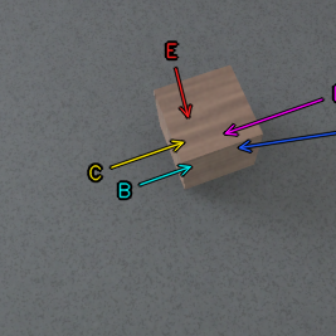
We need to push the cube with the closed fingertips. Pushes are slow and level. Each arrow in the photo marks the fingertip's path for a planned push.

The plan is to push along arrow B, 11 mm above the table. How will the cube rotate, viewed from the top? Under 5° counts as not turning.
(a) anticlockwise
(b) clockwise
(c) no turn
a
